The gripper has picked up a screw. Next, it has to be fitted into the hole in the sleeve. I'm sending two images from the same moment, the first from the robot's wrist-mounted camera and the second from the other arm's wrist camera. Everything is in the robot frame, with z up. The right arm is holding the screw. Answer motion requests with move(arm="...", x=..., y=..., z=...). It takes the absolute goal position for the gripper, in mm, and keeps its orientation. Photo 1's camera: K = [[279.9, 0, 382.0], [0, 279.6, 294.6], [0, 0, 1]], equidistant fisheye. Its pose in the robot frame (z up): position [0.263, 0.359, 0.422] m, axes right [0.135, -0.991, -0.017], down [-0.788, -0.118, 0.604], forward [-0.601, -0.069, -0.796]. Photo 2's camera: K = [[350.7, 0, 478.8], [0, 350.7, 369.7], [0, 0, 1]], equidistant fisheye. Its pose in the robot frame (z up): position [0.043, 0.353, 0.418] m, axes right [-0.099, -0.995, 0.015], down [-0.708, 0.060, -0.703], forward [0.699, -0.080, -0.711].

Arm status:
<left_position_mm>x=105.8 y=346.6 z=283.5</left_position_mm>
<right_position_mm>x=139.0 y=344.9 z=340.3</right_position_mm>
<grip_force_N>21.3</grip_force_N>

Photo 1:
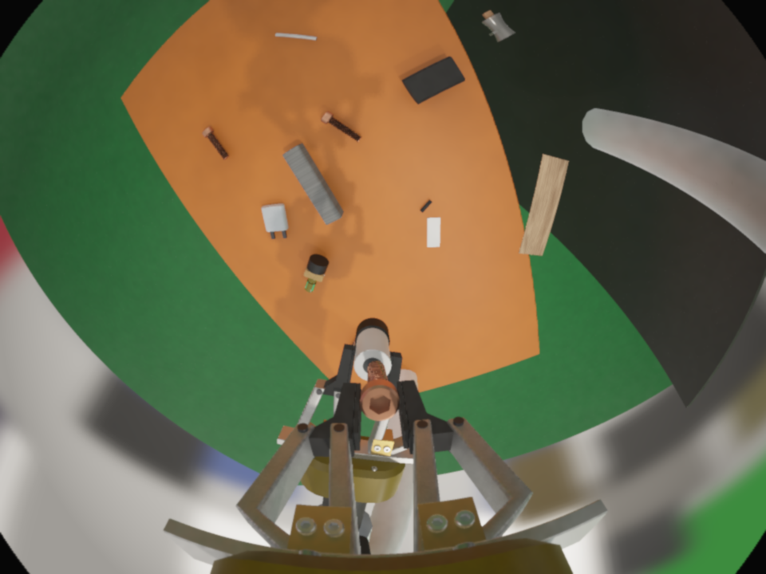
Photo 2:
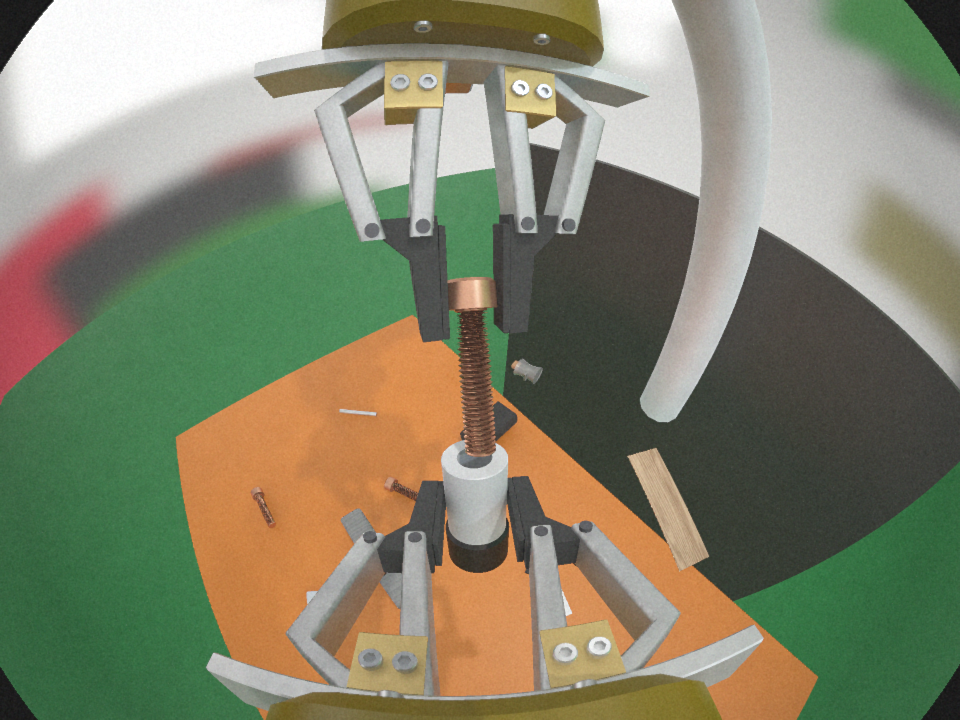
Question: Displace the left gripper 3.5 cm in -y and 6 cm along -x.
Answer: move(arm="left", x=45.8, y=311.6, z=283.5)
